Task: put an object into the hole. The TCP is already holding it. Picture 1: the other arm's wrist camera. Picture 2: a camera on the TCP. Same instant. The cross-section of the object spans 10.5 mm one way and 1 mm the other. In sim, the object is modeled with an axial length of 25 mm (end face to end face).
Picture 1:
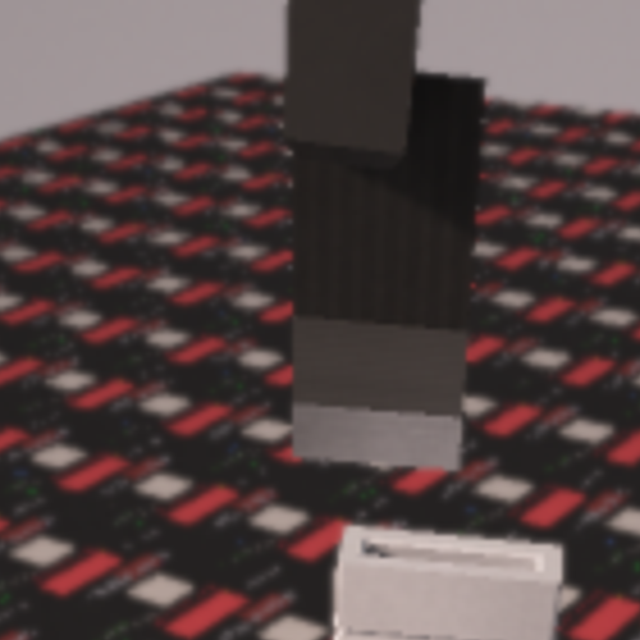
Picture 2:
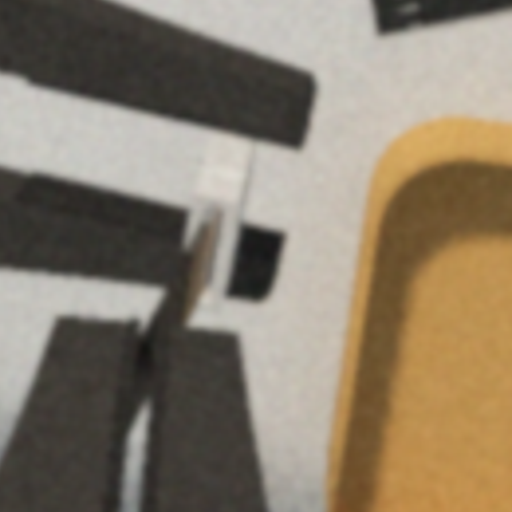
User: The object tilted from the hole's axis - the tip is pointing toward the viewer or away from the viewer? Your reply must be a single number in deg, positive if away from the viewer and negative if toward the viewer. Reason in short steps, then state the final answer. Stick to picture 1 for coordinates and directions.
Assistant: Tip at (377, 460)
10 mm back along its center line: (381, 321)
If it were straight, that would be at (386, 313)
The difference has a component of 7.7 px toward the viewer
At about 6.0 px/mm, that's 7.7 / 6.0 = 1.3 mm
Its tail end leans asin(1.3 / 10) = 7° that way, so its tip points away from the viewer
Final answer: 7
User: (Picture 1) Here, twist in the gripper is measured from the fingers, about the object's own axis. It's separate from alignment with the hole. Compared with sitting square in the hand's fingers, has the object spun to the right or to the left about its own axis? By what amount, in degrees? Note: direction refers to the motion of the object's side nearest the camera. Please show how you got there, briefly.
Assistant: Across its tip, its midline runs from (294, 453) to (459, 466)
Square in the fingers, that would run from (294, 455) to (459, 464)
So it's rolled about 3° to the left
Final answer: 3° left
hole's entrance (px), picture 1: (452, 554)
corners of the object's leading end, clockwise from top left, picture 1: (295, 449), (459, 462), (458, 471), (293, 457)
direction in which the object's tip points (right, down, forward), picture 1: [-0.11, 0.78, 0.61]
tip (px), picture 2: (208, 247)
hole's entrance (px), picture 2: (207, 256)
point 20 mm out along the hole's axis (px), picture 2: (178, 369)
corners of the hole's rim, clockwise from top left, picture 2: (206, 210), (223, 214), (208, 300), (191, 296)
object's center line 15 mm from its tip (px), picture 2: (166, 326)
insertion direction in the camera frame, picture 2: [0.07, -0.53, 0.85]
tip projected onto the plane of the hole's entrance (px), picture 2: (216, 215)
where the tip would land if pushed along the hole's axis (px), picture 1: (372, 544)
